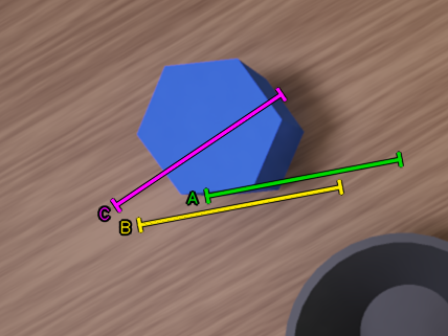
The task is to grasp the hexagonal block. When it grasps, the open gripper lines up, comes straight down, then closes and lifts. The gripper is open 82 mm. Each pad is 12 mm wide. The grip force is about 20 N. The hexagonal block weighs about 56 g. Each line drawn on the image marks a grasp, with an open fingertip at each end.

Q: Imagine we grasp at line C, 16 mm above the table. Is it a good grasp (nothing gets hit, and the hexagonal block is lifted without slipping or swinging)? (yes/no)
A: yes
